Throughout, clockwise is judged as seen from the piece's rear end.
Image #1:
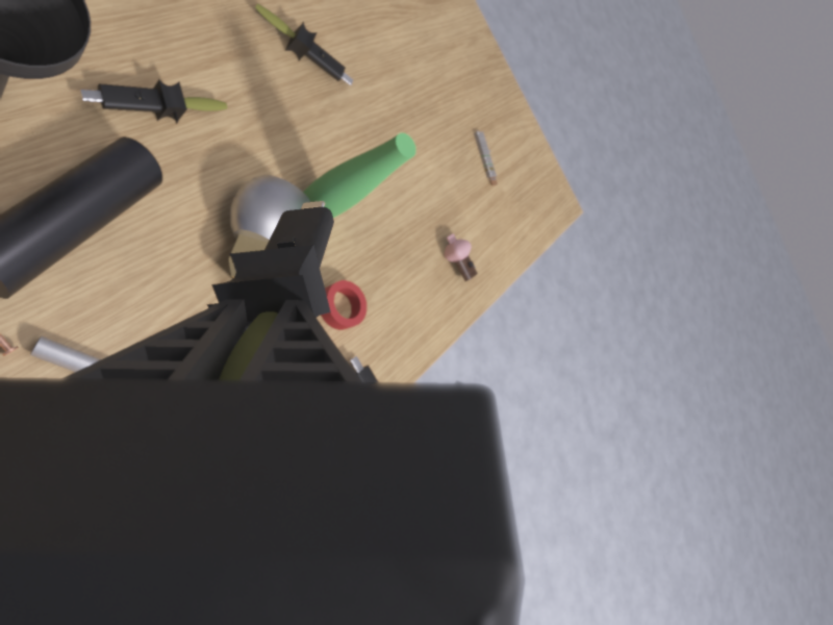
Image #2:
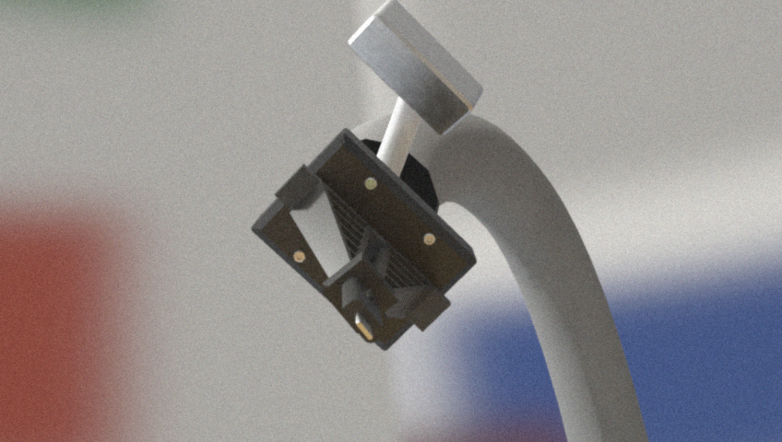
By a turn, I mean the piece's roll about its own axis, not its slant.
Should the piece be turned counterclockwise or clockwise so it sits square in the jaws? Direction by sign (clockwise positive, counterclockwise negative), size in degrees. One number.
7
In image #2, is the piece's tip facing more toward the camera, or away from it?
Toward
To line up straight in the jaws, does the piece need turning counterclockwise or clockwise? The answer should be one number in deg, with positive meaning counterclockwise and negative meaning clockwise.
-7
